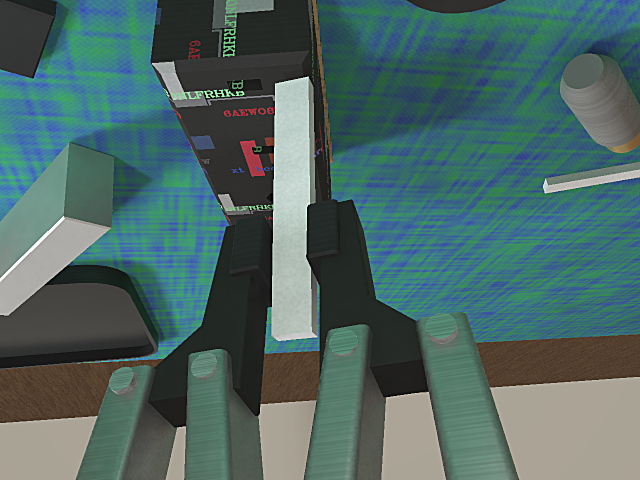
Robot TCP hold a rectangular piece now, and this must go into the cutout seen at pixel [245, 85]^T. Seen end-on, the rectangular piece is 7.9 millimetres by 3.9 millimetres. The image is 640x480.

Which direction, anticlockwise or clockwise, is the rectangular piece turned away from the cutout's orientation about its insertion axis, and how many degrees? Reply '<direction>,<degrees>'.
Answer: anticlockwise,12
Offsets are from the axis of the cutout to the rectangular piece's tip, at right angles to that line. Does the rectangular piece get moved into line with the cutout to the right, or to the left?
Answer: left
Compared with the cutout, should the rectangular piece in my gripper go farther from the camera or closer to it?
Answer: It should go farther from the camera.
